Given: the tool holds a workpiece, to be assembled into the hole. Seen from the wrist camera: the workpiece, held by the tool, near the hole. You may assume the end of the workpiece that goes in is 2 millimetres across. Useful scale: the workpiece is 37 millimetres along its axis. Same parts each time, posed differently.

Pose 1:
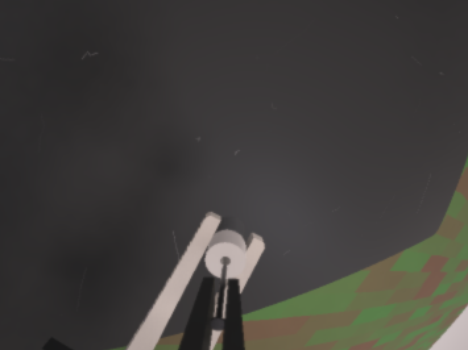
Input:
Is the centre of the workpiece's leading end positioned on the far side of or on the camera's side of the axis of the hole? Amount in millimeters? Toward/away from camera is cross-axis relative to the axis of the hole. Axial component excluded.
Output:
0.0 mm

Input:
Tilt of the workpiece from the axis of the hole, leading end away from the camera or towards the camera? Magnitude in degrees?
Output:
0°

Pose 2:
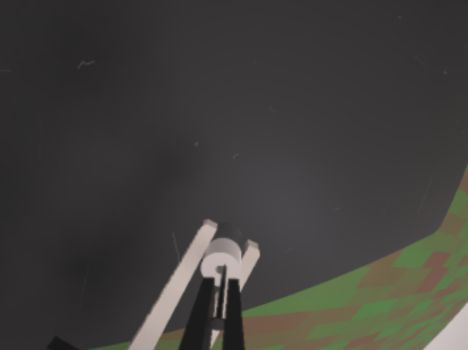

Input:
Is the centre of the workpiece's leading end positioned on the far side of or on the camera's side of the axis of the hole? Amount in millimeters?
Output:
5.2 mm to the camera's side

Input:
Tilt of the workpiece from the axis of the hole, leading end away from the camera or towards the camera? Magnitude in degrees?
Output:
2° away

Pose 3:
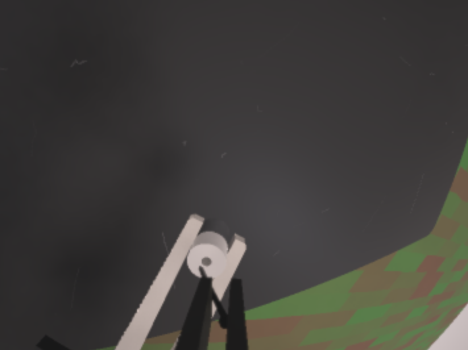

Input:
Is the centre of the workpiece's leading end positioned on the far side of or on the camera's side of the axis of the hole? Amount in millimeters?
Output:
1.4 mm to the camera's side

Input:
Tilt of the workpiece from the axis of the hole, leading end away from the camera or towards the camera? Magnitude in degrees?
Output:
6° away

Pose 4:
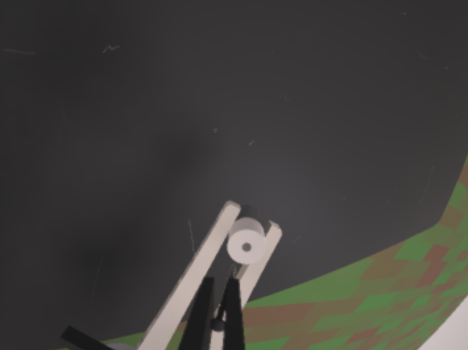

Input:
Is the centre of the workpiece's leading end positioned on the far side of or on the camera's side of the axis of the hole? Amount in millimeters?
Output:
1.2 mm to the far side

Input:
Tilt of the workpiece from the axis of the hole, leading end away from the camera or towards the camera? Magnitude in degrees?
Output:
0°

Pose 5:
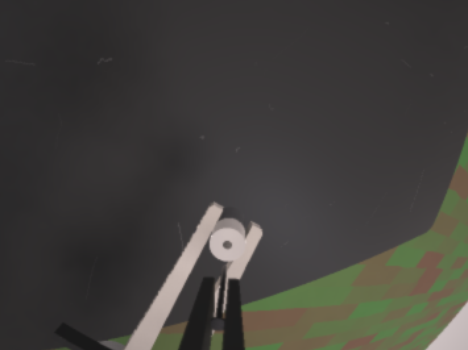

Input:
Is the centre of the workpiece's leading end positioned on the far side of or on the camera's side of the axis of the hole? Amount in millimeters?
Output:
0.1 mm to the camera's side

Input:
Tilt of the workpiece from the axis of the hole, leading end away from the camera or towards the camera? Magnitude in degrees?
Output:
0°

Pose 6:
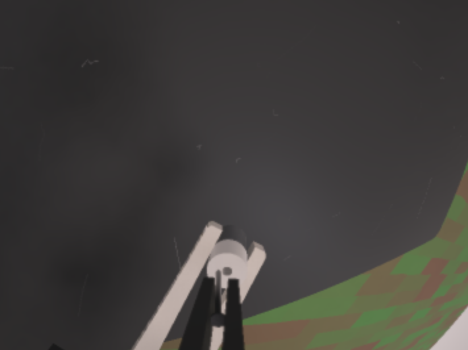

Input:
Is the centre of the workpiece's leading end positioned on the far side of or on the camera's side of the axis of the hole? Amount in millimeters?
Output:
1.3 mm to the camera's side

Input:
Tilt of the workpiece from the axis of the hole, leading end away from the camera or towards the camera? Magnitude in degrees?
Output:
6° away

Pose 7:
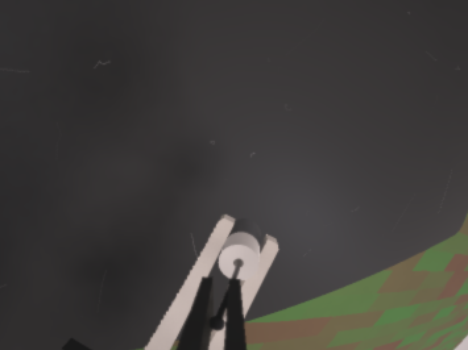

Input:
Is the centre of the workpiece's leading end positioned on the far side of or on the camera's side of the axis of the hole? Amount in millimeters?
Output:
1.1 mm to the camera's side

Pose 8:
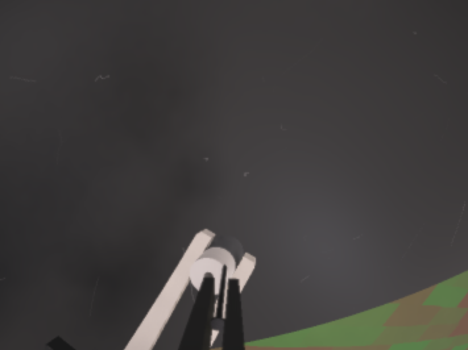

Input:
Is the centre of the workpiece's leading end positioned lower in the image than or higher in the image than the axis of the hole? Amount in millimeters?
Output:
5.8 mm higher

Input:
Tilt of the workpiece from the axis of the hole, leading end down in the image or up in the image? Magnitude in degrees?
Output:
6° up
